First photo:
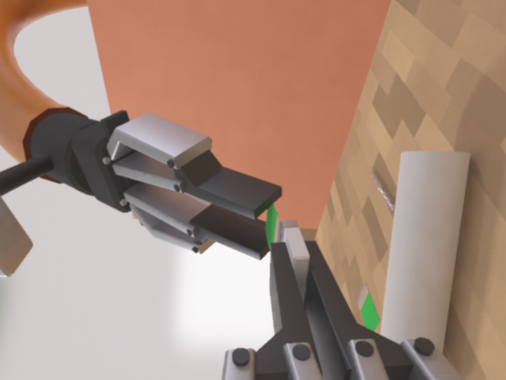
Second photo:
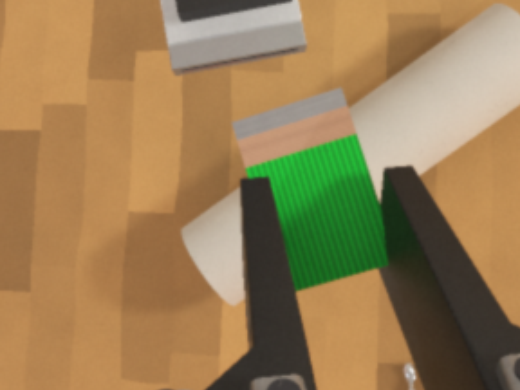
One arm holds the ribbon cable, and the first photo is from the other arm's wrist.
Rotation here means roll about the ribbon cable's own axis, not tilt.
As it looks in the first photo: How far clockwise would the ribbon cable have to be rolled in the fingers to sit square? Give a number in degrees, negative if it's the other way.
-12
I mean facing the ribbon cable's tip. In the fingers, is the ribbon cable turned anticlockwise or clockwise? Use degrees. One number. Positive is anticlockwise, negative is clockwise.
-12
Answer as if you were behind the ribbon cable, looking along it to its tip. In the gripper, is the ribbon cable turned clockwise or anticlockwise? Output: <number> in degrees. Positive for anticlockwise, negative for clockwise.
12
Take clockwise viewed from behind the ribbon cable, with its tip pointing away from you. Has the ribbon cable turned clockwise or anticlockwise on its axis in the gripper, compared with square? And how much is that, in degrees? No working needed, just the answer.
12° anticlockwise
